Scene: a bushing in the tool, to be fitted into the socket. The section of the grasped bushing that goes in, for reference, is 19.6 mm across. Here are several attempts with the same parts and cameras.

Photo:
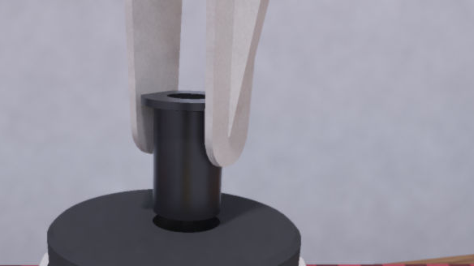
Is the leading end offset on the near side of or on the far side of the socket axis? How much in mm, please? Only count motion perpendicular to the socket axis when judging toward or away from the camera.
0.0 mm

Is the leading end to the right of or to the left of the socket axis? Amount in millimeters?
0.0 mm

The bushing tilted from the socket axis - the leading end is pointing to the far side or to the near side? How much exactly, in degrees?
0°

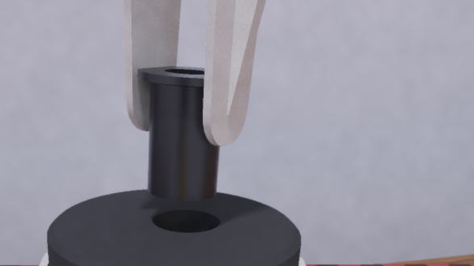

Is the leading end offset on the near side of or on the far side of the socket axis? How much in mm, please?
Near side, 2.5 mm

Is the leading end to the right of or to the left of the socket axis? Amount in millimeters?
Left, 1.5 mm

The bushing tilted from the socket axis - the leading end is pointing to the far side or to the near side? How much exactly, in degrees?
Far side, 1°

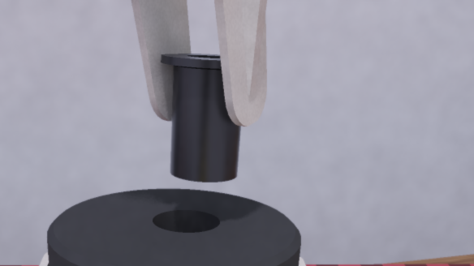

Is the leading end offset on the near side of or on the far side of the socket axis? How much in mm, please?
Far side, 3.4 mm

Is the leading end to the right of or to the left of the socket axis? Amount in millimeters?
Right, 4.6 mm

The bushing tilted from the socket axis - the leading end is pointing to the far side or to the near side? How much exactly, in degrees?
0°
